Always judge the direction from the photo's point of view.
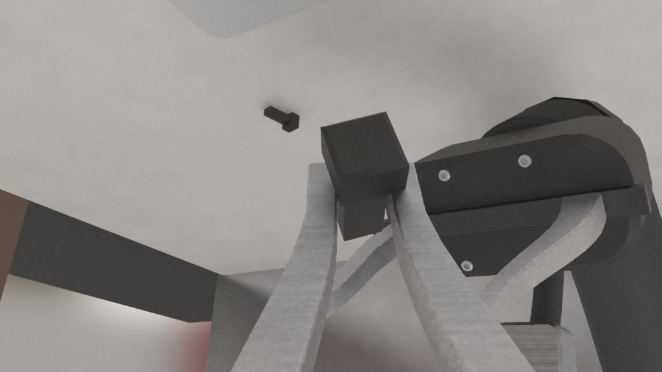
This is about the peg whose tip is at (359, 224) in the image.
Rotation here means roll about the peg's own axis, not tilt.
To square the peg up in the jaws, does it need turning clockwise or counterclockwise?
clockwise

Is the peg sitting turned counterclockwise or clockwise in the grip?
counterclockwise
